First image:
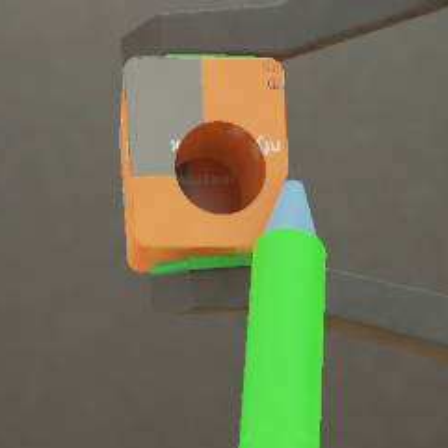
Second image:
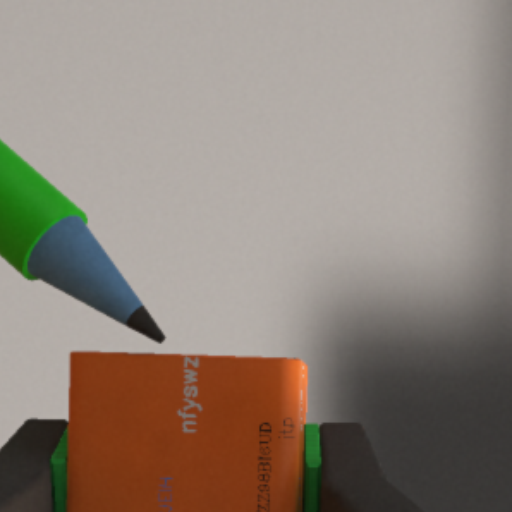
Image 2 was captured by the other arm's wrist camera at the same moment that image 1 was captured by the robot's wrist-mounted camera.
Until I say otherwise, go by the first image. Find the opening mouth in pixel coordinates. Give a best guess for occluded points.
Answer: [220, 168]
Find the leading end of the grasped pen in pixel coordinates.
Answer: [294, 166]
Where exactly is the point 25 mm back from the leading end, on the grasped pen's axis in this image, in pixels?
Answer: [287, 286]
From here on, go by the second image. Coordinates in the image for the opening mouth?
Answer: [176, 357]
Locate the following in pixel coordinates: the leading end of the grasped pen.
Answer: [162, 340]
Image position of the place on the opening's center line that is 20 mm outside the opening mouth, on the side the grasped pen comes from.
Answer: [180, 204]
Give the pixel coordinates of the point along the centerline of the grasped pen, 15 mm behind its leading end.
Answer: [75, 263]
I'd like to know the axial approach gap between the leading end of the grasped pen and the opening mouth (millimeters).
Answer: 2 mm
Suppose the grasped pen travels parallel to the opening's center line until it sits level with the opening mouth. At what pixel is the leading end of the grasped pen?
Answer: [162, 353]
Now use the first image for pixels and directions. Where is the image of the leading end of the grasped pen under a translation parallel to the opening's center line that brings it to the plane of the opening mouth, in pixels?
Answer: [292, 168]
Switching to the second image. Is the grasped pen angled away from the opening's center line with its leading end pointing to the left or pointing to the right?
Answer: Right
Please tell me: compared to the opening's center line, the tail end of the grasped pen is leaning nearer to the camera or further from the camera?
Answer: Further
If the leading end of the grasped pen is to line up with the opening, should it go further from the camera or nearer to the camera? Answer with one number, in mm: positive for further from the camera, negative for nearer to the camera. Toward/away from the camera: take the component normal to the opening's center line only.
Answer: 11
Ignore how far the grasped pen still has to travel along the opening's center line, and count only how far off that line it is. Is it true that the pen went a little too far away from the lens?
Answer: No
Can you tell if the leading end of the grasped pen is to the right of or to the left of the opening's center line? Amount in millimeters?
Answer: Left, 2 mm
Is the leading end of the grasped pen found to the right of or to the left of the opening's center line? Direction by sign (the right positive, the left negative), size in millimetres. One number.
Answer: -2
